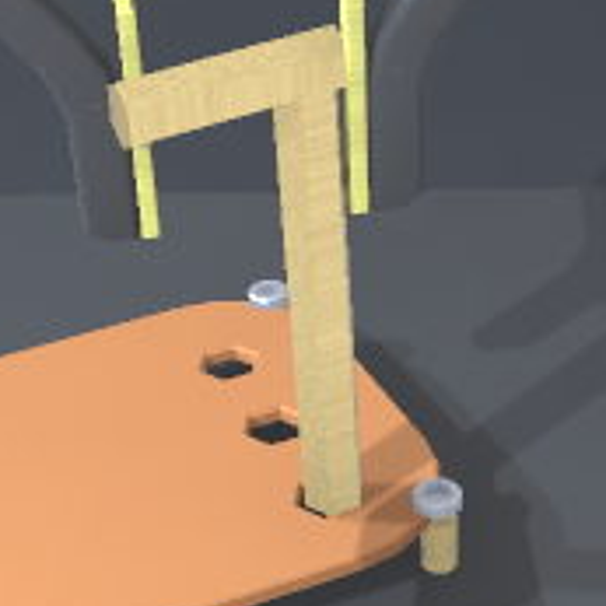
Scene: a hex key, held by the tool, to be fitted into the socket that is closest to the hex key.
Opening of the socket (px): (327, 494)
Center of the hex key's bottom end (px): (334, 498)
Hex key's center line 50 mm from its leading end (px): (312, 191)
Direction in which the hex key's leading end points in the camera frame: [0.10, 0.83, 0.54]
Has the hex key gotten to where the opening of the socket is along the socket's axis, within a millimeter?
Yes
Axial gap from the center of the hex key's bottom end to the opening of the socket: 0 mm
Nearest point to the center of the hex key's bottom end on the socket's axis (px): (327, 493)
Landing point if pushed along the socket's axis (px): (334, 500)
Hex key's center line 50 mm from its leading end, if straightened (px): (312, 183)
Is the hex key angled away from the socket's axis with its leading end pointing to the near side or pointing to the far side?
Far side
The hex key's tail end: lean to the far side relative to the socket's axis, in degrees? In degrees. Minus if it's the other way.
-2.4
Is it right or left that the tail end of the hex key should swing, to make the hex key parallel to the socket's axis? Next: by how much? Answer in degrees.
Right, 0.1 degrees
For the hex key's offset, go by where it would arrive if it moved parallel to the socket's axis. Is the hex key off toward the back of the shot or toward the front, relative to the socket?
Toward the front
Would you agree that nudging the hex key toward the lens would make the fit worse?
Yes
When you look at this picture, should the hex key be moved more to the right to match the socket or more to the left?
left
